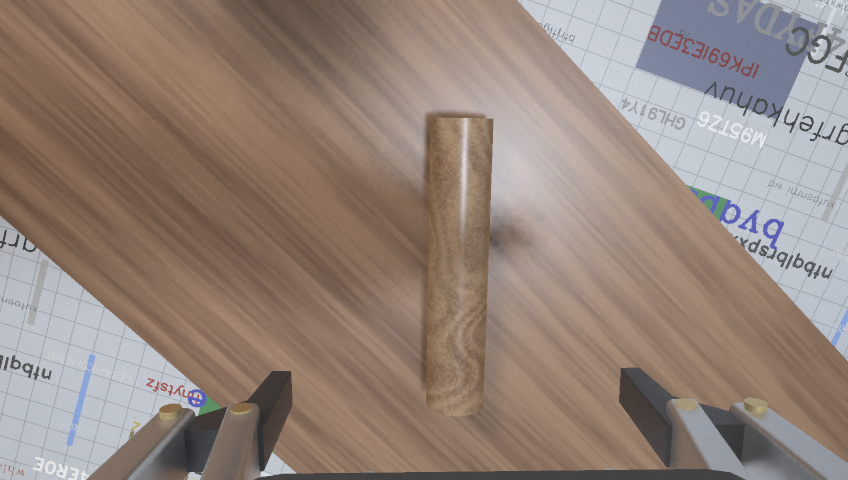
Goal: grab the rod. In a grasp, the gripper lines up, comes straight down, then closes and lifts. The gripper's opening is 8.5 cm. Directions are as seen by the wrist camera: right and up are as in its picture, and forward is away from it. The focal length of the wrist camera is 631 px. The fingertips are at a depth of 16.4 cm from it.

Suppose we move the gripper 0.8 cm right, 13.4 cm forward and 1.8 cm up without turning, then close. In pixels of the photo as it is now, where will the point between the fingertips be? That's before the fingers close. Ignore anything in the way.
(458, 282)

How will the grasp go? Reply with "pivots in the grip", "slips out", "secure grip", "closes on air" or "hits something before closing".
secure grip
